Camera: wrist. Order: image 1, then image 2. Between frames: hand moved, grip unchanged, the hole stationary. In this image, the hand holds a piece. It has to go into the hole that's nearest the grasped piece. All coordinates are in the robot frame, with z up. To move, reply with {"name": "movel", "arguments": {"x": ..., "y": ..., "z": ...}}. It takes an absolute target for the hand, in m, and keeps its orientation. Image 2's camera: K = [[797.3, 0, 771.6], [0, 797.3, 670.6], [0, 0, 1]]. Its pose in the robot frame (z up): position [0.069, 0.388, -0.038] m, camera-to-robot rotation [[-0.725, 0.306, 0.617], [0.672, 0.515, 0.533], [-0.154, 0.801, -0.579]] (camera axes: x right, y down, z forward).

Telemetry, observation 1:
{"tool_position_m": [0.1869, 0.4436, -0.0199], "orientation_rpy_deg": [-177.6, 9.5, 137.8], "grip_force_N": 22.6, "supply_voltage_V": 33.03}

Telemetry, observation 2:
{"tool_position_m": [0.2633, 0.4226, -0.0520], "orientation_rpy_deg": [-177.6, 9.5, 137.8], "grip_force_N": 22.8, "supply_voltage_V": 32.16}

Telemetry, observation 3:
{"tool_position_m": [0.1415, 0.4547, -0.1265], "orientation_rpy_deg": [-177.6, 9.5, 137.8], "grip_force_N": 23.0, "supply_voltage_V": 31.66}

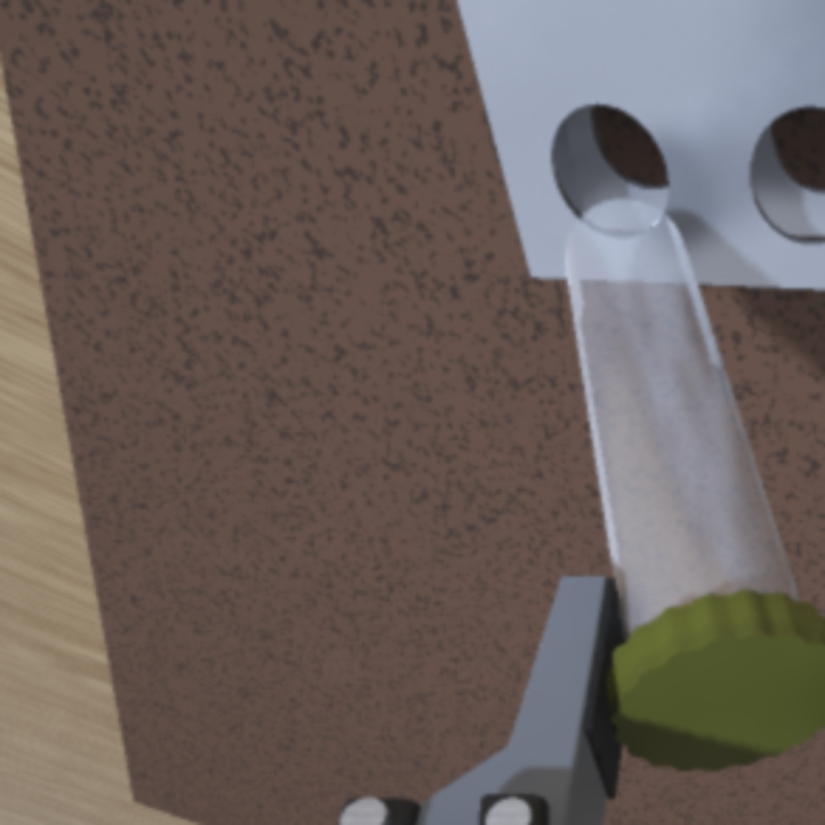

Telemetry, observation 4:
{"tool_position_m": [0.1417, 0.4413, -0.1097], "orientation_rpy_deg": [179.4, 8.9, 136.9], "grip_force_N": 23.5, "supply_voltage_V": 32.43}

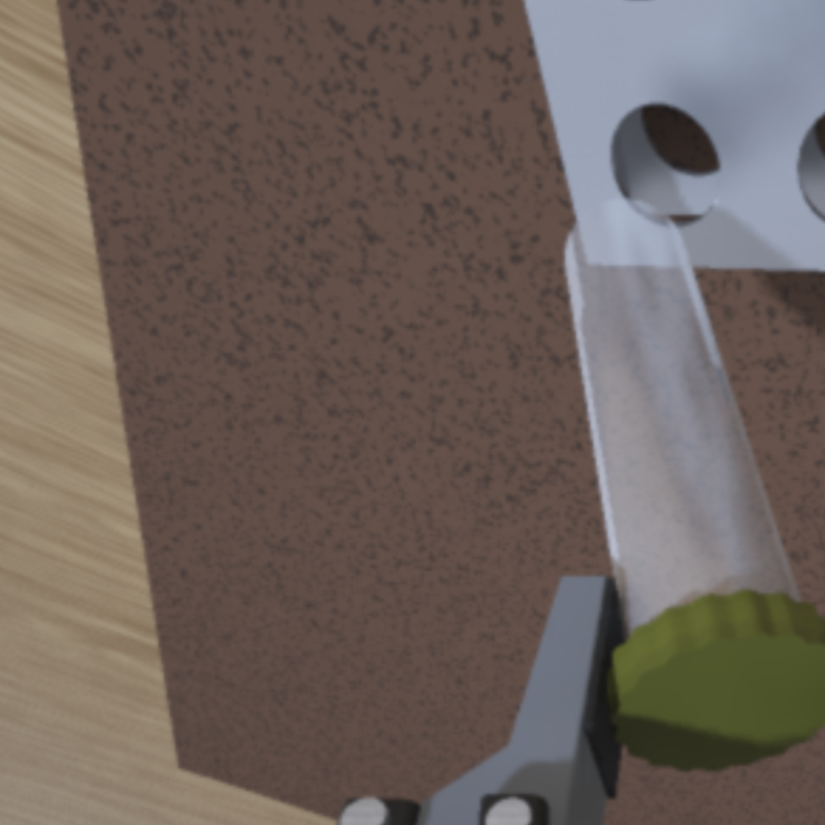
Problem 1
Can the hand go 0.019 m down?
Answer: {"name": "movel", "arguments": {"x": 0.1417, "y": 0.4413, "z": -0.1287}}

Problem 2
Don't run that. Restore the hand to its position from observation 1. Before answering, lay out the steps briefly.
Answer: Now at [0.1417, 0.4413, -0.1097]
Move by [0.0452, 0.0023, 0.0898]
x: 0.1417 + 0.0452 = 0.1869
y: 0.4413 + 0.0023 = 0.4436
z: -0.1097 + 0.0898 = -0.0199
Final answer: {"name": "movel", "arguments": {"x": 0.1869, "y": 0.4436, "z": -0.0199}}
